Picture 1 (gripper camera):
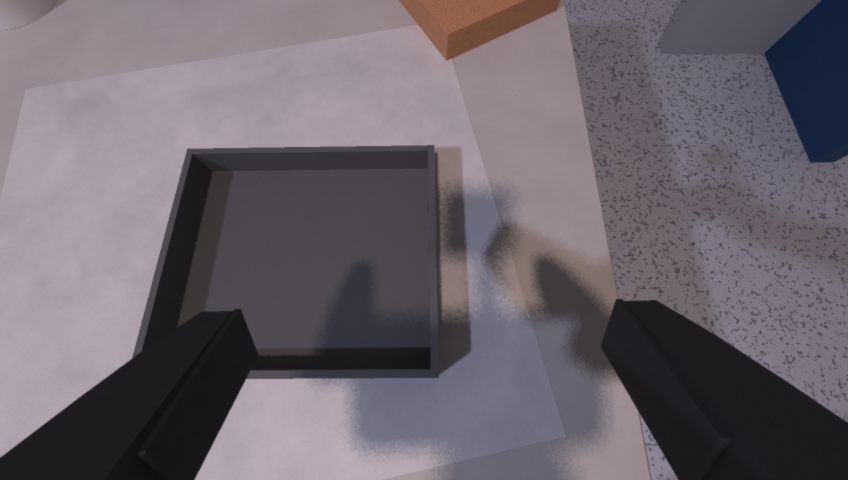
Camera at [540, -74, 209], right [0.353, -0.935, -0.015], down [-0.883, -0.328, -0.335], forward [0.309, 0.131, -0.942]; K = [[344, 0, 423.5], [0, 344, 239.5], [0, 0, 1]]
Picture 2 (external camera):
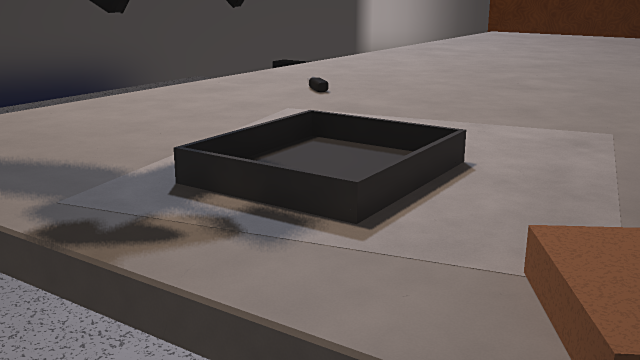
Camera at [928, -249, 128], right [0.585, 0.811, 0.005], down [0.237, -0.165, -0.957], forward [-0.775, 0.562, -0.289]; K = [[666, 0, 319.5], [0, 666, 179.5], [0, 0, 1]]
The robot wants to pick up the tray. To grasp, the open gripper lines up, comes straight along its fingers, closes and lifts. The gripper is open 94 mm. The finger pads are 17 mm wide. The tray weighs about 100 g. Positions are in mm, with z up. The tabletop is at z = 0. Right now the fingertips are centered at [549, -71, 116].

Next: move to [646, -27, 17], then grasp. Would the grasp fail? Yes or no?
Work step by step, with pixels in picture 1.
Open fingertips: [344, 172] and [491, 168]
Their height above the table: 17 mm
Way in: clear.
The fingers overlap it by 21 mm from their tips.
Width at the pads: 3 mm
Once gripped, the pads press on it head-on.
Weight: about 100 g
Center of mass: [307, 258]
The pads can hold that.
Answer: No

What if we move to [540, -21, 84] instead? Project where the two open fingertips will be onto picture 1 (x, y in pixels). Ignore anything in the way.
[163, 311] and [420, 304]

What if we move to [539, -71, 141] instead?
[160, 369] and [662, 356]
